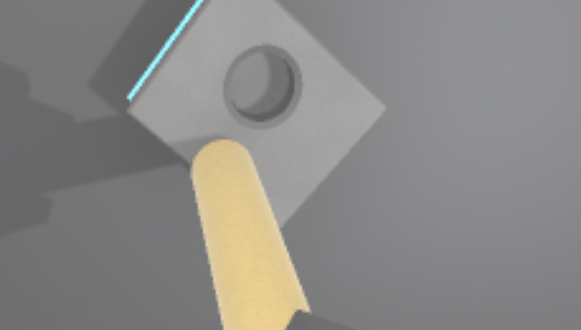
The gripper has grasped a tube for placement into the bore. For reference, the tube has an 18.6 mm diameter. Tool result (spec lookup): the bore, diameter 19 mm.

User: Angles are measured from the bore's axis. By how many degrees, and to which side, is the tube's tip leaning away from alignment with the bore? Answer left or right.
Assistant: 4.0 degrees, left
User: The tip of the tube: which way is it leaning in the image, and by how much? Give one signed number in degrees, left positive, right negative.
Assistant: 4.0°
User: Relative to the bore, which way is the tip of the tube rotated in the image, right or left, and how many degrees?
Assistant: Left, 4.0 degrees
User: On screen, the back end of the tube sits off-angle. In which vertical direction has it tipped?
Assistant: Down
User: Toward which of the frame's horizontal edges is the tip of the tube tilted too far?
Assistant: Toward the top edge
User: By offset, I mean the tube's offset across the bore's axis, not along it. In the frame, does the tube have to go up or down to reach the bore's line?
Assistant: It has to go up in the frame.
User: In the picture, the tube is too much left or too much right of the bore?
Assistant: Too much left
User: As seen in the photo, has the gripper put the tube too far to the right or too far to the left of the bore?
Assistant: It has put it too far to the left.
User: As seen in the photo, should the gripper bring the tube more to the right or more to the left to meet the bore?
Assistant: It should bring it more to the right.
